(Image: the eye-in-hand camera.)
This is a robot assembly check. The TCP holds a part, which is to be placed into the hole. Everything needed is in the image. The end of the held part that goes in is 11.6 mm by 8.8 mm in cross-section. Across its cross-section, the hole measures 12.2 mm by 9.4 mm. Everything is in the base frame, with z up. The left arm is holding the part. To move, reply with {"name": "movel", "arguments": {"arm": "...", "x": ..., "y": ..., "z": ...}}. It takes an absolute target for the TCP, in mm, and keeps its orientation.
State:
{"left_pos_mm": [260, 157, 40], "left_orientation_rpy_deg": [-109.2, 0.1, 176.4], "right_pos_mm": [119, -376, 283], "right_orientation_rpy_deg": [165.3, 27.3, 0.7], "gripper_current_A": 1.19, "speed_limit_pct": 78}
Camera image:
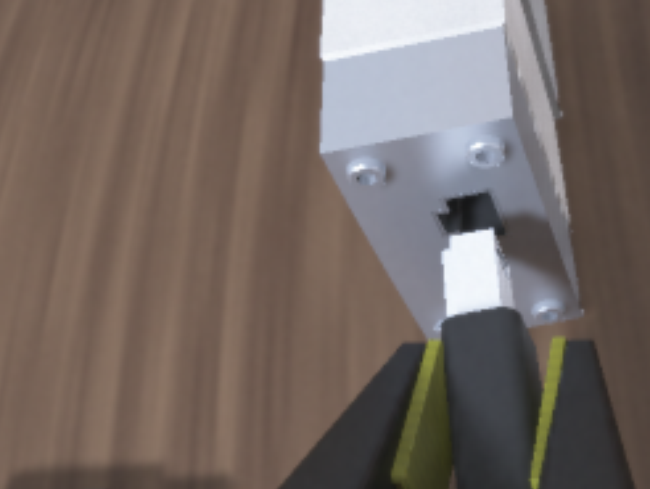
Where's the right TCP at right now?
[119, -376, 283]
